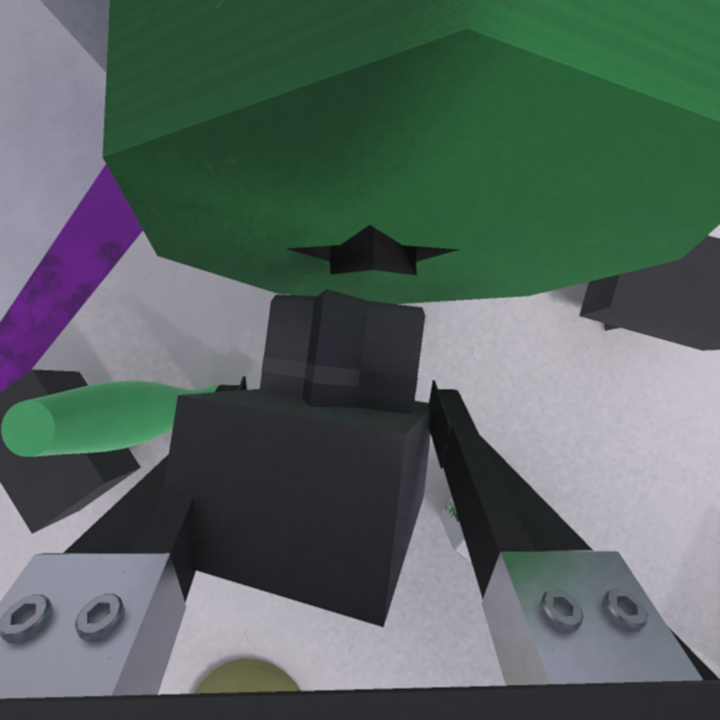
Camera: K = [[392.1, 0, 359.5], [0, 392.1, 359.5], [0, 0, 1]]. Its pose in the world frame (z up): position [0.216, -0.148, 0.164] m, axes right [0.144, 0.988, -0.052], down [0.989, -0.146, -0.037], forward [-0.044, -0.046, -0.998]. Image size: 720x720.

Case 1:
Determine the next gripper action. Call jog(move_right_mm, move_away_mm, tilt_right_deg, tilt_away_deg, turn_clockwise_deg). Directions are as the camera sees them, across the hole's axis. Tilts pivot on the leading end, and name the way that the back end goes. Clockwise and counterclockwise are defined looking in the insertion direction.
jog(4.4, 10.9, 6, -2, 12)
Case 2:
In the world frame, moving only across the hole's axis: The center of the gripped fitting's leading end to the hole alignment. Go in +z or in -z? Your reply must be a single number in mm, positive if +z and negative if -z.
-11
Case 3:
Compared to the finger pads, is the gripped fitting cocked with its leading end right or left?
Right
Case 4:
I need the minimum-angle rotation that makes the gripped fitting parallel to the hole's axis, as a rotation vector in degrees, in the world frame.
[0, -2, 6]
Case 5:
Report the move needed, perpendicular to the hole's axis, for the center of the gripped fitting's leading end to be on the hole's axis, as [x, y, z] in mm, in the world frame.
[0.6, 3.7, -11.1]
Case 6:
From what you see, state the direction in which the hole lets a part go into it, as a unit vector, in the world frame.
[-0.99, 0.17, 0.00]
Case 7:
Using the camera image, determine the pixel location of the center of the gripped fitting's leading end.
(352, 304)
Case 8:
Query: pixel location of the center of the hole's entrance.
(372, 257)
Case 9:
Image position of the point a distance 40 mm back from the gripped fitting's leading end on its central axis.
(328, 488)
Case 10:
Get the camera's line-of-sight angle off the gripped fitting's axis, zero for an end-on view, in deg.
82°
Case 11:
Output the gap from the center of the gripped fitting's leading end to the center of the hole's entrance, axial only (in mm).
14 mm
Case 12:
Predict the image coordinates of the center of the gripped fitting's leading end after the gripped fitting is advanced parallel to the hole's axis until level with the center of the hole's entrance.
(353, 242)
